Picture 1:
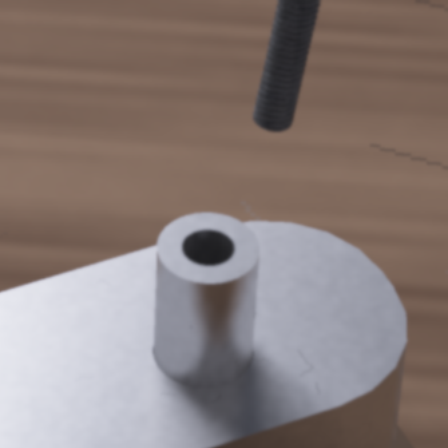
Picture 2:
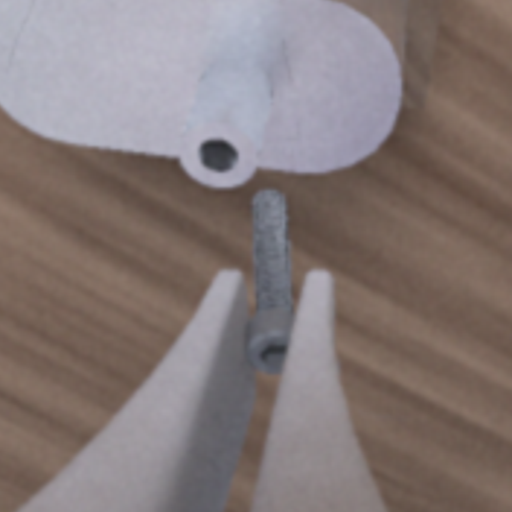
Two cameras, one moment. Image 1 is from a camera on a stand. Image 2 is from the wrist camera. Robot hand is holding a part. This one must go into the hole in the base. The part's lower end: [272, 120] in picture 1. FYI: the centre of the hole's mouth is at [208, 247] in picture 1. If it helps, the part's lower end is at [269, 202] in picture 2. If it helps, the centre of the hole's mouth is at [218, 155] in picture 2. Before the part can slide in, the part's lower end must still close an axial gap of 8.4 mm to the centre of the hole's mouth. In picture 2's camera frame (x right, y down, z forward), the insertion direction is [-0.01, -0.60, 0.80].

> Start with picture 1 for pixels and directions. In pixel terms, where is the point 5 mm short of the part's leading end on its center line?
[285, 64]
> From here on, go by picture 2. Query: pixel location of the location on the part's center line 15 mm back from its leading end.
[275, 325]
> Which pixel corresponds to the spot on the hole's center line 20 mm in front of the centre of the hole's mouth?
[179, 305]
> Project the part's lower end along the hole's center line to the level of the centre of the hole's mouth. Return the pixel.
[280, 144]
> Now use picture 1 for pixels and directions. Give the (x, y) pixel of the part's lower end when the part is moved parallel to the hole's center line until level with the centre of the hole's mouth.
[266, 207]
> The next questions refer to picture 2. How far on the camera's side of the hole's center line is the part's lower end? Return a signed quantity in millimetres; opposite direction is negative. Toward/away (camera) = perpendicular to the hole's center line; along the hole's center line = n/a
2.9
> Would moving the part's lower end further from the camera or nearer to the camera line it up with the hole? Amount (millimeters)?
Further, 2.9 mm
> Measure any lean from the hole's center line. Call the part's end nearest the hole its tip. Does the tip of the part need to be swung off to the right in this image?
Yes.
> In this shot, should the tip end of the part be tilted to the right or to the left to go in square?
It should be tilted to the right.
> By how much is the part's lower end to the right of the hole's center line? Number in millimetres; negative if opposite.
5.4
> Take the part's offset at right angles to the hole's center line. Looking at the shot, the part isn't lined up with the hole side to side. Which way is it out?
Right
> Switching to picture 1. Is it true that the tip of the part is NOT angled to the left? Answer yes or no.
no
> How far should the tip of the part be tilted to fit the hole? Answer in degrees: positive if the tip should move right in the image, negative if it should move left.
+7.3°
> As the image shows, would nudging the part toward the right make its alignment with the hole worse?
Yes
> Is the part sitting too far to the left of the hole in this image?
No
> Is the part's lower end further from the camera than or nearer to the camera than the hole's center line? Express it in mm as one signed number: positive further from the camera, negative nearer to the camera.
4.6
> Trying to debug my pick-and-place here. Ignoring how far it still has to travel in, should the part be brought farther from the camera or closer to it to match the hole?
Closer
